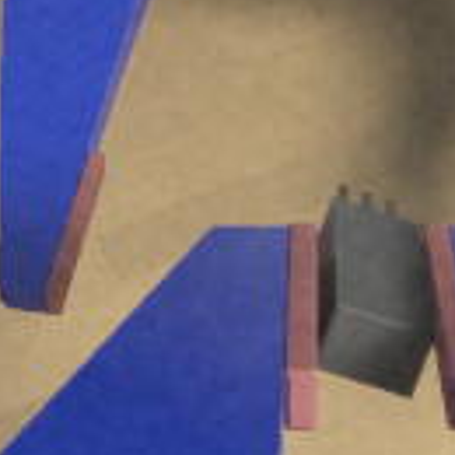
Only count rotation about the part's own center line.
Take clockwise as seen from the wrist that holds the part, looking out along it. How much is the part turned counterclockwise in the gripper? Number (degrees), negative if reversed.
-19
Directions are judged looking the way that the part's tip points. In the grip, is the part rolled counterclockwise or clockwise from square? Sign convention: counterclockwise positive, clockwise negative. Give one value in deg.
-19
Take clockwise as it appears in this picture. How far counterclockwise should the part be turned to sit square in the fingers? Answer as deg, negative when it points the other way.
+19
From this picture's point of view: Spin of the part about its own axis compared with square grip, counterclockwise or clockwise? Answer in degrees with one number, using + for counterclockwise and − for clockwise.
-19
